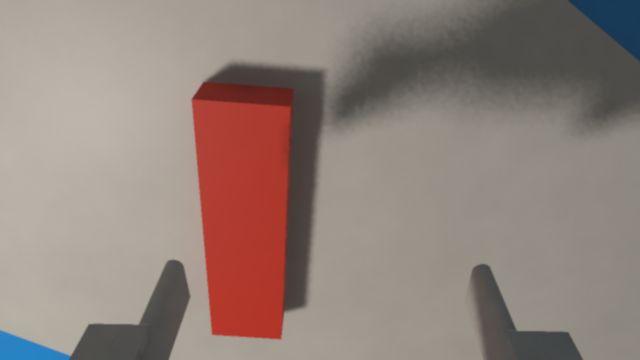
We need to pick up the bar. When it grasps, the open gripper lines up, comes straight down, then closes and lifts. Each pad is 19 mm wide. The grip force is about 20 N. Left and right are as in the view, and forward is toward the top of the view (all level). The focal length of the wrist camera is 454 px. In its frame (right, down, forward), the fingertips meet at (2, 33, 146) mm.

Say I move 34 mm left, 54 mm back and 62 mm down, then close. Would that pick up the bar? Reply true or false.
true

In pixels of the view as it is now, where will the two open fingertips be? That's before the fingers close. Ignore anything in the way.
(169, 266) and (348, 269)

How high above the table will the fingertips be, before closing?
7 mm
